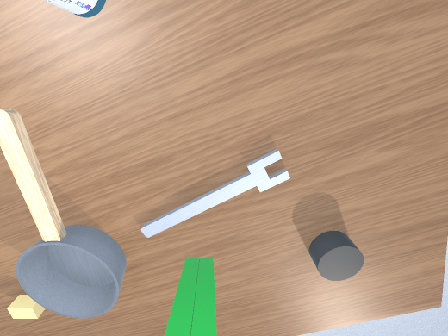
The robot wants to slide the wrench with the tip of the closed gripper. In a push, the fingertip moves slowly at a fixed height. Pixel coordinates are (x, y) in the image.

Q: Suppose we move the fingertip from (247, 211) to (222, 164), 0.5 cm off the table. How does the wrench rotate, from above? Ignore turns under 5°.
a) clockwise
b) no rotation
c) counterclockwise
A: c
